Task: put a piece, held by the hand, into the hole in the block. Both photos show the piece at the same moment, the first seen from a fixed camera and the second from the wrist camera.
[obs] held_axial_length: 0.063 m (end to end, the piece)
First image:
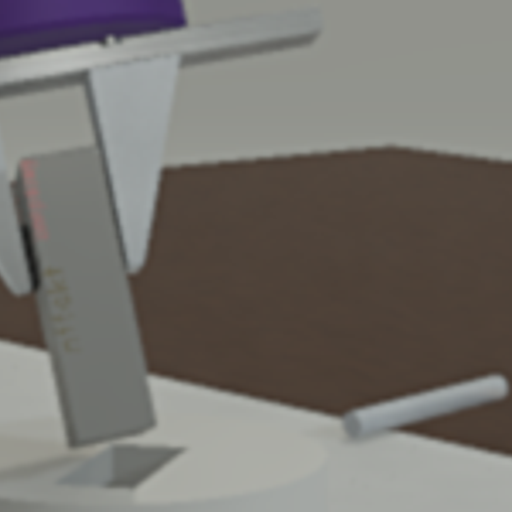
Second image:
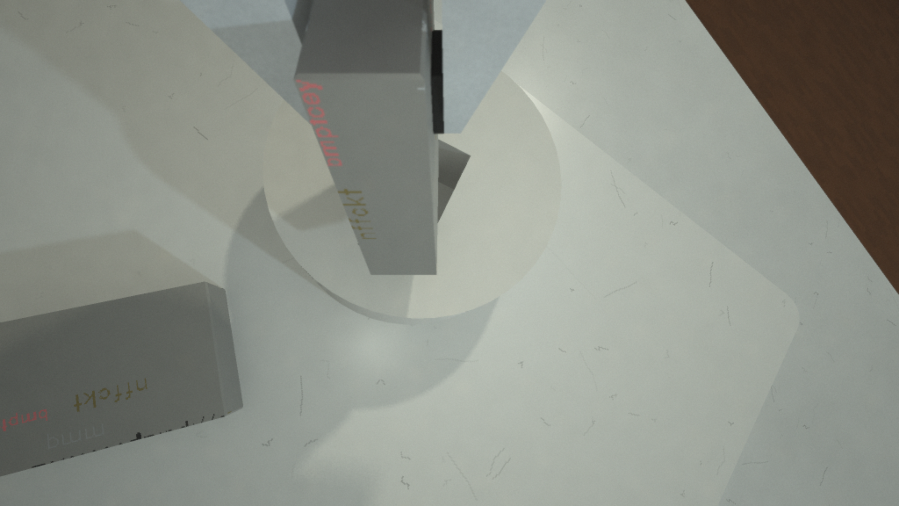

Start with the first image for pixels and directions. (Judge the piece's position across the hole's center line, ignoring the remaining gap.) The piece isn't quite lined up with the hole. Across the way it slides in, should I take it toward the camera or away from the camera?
away
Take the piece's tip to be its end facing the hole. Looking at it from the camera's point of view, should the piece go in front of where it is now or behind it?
behind
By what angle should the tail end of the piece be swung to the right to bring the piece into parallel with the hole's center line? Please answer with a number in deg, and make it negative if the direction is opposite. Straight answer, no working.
11.2
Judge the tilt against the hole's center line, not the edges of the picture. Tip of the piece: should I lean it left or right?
Left.
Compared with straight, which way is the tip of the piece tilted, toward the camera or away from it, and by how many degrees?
Toward the camera, 14.1°
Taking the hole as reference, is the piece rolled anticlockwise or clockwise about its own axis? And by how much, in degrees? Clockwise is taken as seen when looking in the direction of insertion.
Anticlockwise, 23.3°
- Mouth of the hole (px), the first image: (123, 465)
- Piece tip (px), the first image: (112, 438)
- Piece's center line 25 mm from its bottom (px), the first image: (89, 329)
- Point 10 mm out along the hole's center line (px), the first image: (123, 422)
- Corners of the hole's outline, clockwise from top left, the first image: (52, 484), (113, 443), (189, 447), (134, 489)
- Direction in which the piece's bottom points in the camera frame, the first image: [0.21, 0.98, -0.02]
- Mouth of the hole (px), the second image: (416, 197)
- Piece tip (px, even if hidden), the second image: (407, 210)
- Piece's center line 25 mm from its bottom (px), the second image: (398, 150)
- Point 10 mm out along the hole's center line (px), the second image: (420, 185)
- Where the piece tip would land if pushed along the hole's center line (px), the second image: (405, 218)
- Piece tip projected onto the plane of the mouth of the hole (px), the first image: (112, 472)
